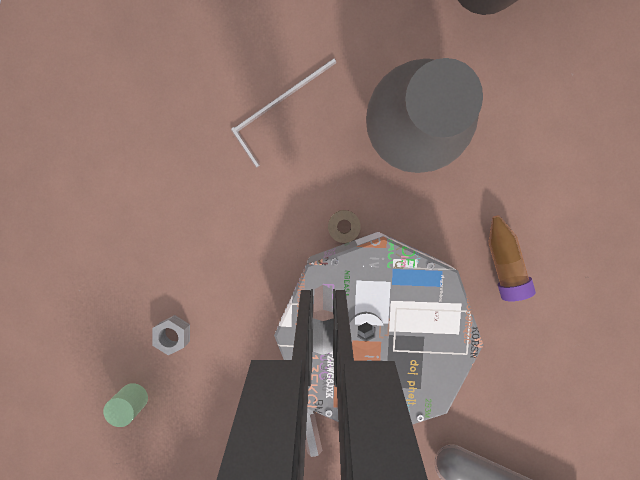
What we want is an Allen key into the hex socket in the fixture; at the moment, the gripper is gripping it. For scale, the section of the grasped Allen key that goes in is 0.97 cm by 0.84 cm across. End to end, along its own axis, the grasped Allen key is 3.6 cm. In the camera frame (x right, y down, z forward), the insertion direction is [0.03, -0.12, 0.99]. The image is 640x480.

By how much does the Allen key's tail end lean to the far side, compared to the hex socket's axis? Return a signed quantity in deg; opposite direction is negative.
+11.2
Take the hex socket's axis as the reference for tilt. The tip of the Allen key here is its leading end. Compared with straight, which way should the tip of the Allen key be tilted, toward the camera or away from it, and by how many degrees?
Away from the camera, 11.2°
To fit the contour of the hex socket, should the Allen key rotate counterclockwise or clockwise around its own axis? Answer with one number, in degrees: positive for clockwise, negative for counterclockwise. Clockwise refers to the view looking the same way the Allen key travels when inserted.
+1.6
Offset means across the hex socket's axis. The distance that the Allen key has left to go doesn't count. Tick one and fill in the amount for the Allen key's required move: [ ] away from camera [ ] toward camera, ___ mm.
Away from camera, 28.0 mm
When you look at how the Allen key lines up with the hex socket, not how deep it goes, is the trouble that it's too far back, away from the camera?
No
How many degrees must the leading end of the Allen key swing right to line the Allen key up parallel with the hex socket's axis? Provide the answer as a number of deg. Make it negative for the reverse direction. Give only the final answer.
0.0
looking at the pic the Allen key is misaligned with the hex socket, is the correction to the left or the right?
to the right
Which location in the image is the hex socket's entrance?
(366, 331)
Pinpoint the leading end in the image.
(323, 293)
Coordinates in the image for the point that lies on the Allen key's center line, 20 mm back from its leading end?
(323, 313)
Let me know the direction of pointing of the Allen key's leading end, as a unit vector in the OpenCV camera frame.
[0.01, -0.31, 0.95]
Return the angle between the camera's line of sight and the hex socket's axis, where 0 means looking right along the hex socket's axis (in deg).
20.3°
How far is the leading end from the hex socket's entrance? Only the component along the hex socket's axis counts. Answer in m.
0.0180 m
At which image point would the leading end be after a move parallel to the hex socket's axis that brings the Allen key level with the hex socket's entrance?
(323, 284)
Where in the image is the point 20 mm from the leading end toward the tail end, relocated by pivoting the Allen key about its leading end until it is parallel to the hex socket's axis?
(322, 304)
